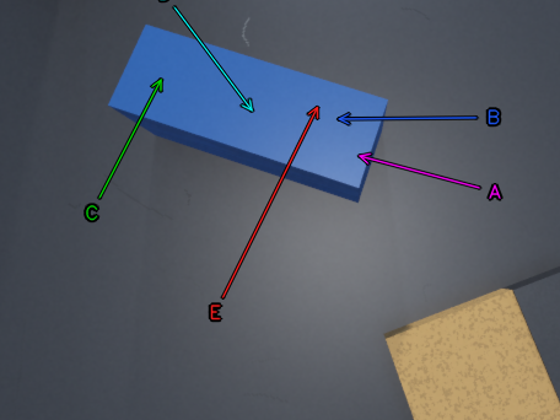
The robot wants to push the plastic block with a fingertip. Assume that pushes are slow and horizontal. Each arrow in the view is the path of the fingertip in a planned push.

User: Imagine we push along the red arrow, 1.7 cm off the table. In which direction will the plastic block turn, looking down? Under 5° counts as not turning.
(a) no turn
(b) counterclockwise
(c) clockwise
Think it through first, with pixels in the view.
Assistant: The push goes from [222, 297] to [317, 107].
In the view, it goes mostly up.
The center of mass is at [259, 119].
The push's line passes right of the center of mass.
Pushing up, right of the center of mass, turns it counterclockwise.
Answer: b
